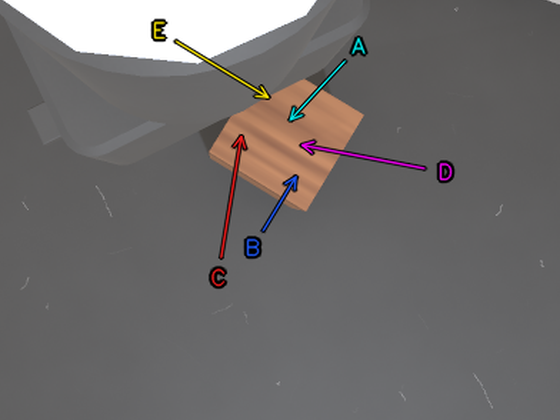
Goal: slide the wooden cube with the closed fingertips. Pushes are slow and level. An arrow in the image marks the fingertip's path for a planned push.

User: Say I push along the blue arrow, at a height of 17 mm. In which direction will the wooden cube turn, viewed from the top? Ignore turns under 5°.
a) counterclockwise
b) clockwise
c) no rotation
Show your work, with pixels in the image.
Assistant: The push goes from (263, 230) to (295, 177).
In the image, it goes mostly up.
The center of mass is at (280, 138).
The push's line passes right of the center of mass.
Pushing up, right of the center of mass, turns it counterclockwise.
Answer: a
